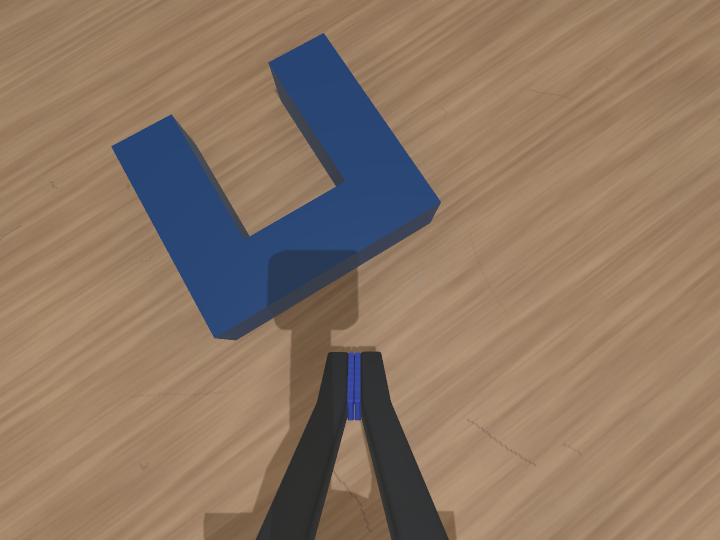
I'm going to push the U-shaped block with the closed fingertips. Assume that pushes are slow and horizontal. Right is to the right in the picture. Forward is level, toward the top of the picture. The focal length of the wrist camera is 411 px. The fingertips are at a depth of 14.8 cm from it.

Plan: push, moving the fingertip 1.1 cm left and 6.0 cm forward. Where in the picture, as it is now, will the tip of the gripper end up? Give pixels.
[325, 203]

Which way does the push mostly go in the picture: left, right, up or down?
up

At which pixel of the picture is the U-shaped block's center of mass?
[287, 198]

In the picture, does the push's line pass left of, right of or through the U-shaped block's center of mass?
Right of it

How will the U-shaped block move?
It slides, and turns counterclockwise by about 10° (seen from above).

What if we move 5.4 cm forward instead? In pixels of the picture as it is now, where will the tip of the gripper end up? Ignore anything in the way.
[355, 217]

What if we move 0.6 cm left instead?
[338, 361]

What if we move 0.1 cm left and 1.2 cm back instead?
[352, 396]
